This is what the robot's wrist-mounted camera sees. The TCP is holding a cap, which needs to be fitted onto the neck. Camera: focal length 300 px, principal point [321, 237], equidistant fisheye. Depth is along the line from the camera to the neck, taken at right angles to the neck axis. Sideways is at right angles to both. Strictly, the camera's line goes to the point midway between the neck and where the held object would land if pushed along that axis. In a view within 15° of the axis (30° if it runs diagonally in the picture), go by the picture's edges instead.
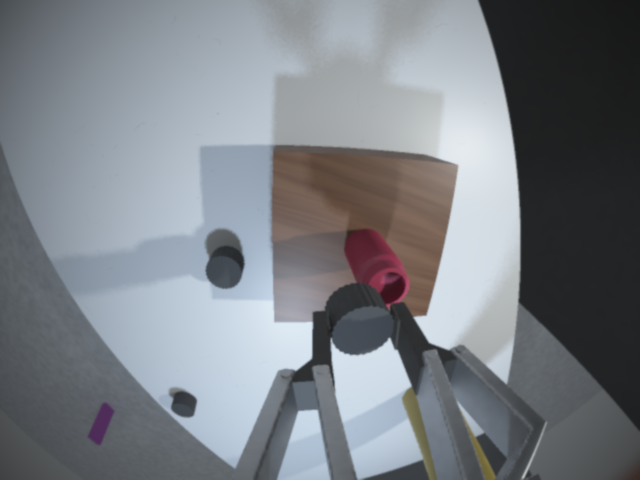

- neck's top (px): [387, 288]
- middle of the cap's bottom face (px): [353, 307]
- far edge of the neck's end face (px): [394, 304]
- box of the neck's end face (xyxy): [366, 269, 408, 307]
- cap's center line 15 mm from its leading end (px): [359, 322]
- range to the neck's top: 18.2 cm
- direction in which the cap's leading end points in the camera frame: [-0.15, -0.39, 0.91]
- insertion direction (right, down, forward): [-0.11, -0.38, 0.92]
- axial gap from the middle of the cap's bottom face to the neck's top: 1.0 mm
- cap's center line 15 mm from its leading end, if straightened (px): [358, 322]
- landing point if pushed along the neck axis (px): [352, 306]
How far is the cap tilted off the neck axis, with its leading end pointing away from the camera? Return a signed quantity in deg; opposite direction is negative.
-2
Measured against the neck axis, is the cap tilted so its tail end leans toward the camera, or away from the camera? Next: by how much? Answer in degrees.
2° away
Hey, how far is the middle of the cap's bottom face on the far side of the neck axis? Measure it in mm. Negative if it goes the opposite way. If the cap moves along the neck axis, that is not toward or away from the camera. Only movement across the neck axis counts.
1.0
